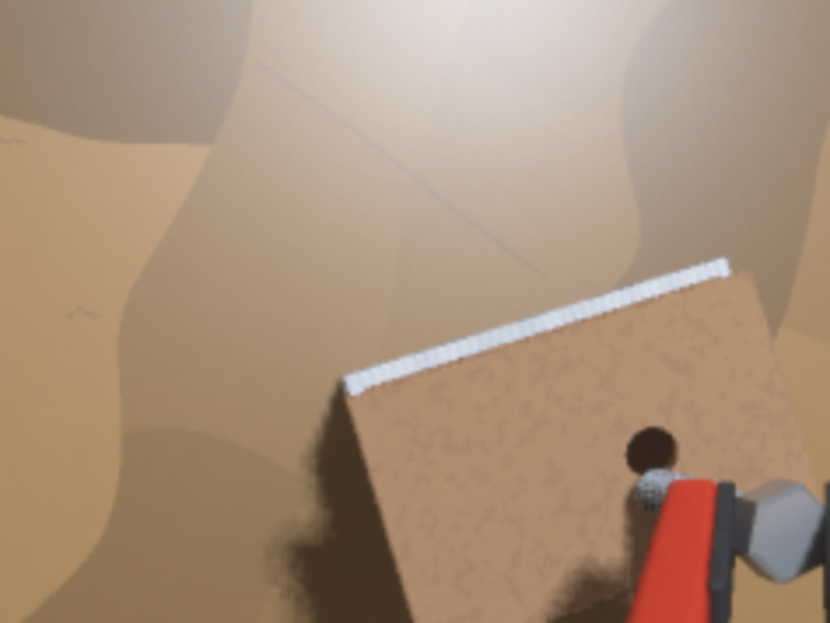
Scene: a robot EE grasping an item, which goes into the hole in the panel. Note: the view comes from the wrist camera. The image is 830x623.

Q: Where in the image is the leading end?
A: (655, 490)
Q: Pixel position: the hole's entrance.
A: (652, 453)
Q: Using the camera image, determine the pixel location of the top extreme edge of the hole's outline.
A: (652, 427)
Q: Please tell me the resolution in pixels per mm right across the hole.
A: 7.3
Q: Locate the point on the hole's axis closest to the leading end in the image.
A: (655, 455)
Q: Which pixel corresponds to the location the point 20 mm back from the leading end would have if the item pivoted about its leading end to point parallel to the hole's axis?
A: (678, 513)
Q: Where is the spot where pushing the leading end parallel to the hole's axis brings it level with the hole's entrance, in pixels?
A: (652, 487)
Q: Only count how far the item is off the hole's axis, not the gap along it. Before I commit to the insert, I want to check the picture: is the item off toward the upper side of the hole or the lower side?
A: It's off toward the lower side in the picture.
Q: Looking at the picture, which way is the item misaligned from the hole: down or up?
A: Down
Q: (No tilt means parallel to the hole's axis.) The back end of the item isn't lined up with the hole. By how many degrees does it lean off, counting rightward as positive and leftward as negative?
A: +14°
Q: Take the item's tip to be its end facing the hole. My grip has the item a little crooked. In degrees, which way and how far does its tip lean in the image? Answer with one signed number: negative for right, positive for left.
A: 14°
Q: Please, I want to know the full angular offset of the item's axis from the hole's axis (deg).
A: 14
